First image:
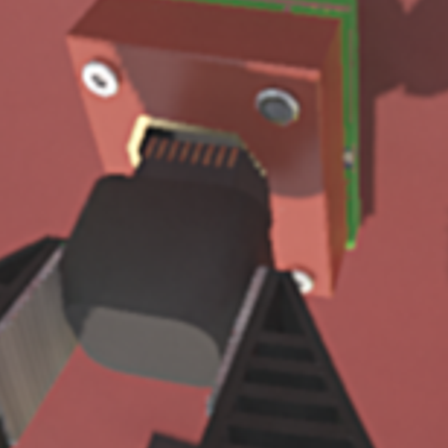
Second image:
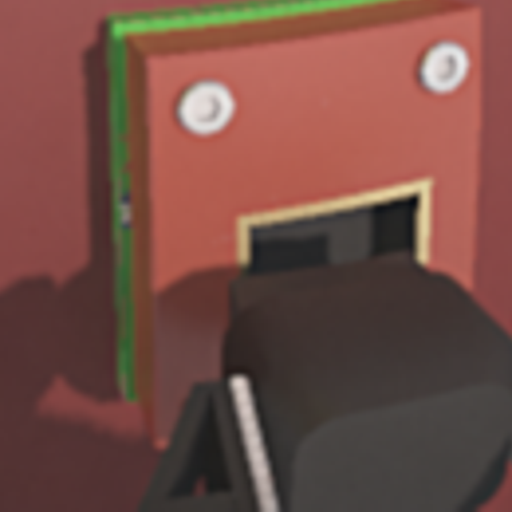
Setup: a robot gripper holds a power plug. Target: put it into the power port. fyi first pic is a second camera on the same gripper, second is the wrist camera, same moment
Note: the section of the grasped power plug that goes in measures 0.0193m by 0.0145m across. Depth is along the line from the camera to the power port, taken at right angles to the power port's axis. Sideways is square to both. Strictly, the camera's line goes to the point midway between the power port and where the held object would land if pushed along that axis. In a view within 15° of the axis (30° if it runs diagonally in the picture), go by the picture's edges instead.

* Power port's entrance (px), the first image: (196,168)
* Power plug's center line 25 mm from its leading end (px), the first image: (151,328)
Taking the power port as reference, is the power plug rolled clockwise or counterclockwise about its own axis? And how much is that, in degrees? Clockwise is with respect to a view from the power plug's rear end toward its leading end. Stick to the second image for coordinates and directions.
0°
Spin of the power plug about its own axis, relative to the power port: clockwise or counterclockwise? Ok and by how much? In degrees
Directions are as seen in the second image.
0°
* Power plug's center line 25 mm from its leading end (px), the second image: (394,452)
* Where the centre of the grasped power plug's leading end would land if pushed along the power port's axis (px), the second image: (303,302)
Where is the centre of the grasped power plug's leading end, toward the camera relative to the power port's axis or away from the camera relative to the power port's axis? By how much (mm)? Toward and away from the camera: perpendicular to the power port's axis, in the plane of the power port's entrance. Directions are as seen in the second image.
Away, 1.1 mm
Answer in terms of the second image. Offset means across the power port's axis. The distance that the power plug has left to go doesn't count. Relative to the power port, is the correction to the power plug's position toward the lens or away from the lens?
Toward the lens
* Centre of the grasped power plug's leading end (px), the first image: (203,179)
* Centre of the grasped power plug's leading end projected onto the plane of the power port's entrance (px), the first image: (215,154)
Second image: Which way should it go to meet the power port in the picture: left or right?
Right
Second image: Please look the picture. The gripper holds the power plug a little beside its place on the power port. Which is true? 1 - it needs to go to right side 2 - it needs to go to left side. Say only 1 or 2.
1
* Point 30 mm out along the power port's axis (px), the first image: (115,333)
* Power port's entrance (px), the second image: (335,268)
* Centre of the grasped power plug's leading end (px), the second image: (319,322)
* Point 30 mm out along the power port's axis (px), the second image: (464,400)
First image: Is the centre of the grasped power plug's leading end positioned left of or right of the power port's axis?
Right
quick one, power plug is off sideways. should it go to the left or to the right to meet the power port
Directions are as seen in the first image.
to the left
